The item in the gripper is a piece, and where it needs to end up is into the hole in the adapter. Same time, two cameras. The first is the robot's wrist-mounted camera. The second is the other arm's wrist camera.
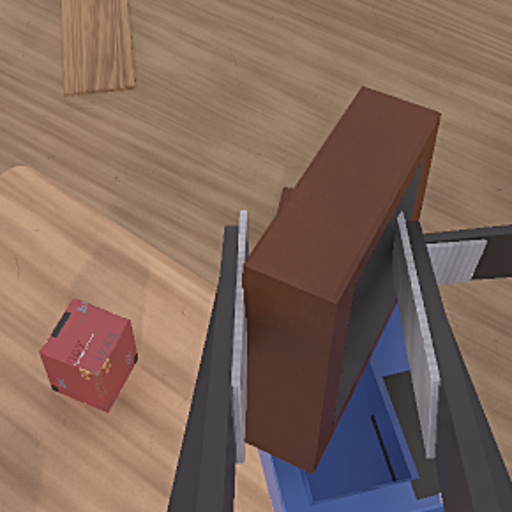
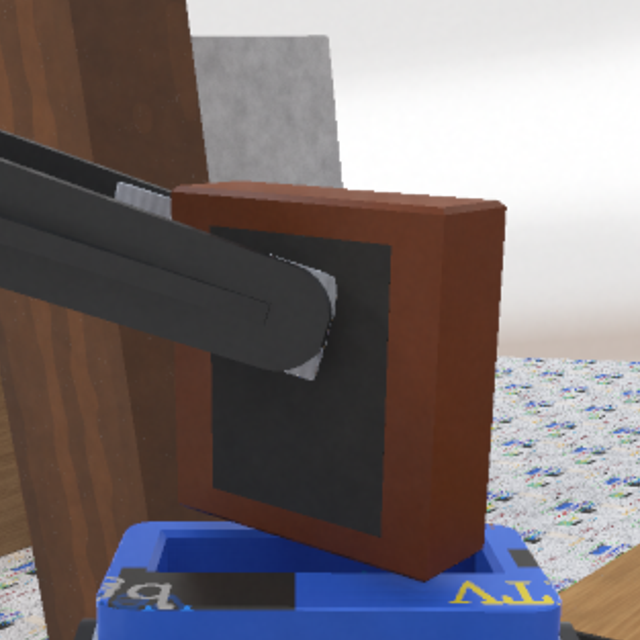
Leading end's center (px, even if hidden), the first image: (326, 358)
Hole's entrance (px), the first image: (325, 368)
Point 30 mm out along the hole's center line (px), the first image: (327, 271)
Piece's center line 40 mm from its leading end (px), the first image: (346, 218)
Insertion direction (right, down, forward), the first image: [0.01, 0.75, 0.66]
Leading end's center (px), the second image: (323, 529)
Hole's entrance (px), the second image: (323, 550)
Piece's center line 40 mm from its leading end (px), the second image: (328, 260)
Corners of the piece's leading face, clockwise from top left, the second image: (185, 507), (242, 486), (475, 553), (424, 582)
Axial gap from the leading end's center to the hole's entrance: 0.0034 m
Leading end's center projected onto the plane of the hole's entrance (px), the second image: (323, 550)
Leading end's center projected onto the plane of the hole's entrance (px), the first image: (326, 368)

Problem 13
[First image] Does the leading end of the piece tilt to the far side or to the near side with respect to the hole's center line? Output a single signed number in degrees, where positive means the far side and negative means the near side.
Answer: -1

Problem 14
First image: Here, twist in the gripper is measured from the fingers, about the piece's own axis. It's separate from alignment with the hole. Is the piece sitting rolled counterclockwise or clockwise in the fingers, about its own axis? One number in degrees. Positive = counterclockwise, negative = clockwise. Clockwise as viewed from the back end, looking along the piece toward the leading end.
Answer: -27

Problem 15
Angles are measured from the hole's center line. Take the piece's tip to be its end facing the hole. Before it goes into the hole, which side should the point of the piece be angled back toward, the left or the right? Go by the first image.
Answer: It should be angled back toward the right.

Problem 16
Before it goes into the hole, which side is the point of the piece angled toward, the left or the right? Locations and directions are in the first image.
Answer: It's angled toward the left.

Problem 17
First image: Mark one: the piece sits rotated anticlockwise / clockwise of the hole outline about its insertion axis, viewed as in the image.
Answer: clockwise

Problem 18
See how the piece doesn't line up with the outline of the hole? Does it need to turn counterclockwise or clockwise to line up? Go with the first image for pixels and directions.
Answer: counterclockwise
